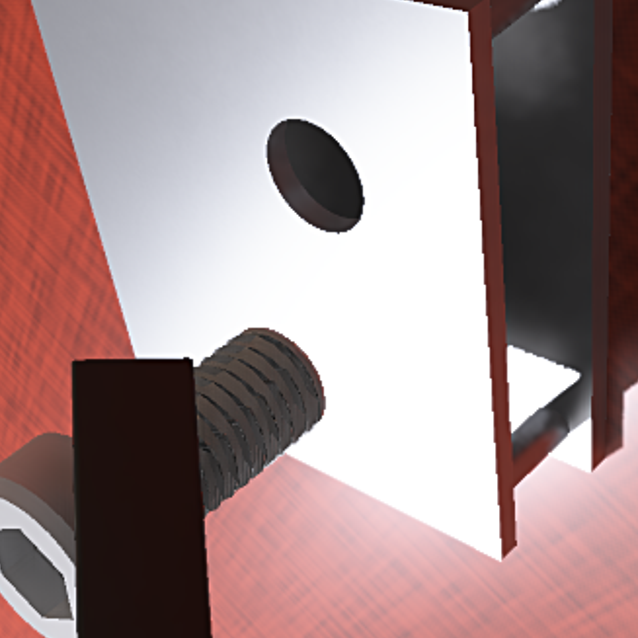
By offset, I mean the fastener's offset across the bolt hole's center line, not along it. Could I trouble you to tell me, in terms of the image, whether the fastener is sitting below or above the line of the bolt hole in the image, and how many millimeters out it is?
Below, 13.4 mm
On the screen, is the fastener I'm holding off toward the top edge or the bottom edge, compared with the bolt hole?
bottom
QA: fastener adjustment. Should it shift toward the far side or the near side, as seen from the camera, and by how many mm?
Far side, 6.1 mm
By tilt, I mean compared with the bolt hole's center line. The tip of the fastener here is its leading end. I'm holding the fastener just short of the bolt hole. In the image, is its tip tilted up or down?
Down
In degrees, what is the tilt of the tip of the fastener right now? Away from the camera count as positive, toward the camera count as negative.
+7°
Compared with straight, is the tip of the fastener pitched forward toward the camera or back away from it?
The tip is pitched back away from the camera.
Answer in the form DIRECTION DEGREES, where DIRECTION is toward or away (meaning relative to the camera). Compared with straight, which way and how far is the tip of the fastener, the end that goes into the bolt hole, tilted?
away 7
